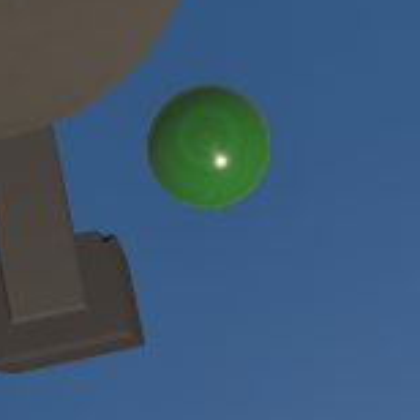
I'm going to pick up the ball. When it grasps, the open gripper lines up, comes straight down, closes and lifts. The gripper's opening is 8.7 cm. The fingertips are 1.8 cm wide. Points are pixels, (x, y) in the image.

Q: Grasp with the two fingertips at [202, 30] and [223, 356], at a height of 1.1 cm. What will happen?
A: It's held firmly, and lifts cleanly.
